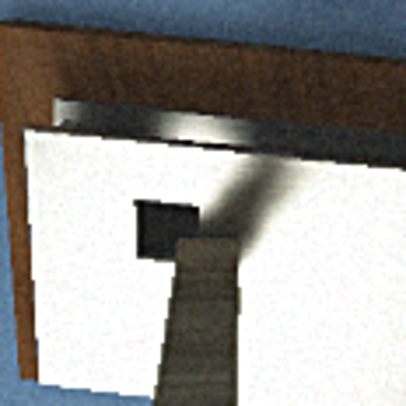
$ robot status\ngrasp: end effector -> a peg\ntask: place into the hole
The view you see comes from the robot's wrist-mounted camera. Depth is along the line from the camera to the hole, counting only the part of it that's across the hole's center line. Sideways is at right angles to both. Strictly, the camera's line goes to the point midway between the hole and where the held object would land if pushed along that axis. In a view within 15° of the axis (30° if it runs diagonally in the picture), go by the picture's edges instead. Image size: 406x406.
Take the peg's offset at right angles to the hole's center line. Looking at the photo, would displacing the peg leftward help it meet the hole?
Yes
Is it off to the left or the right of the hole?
right
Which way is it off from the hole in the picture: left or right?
Right
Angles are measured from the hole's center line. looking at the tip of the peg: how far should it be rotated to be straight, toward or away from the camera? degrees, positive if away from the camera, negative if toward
-7.6°
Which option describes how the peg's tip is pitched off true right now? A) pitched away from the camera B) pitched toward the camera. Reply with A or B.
A
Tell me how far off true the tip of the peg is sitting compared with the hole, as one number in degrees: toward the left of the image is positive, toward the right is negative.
6.3°
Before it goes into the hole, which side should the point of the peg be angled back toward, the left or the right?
It should be angled back toward the right.
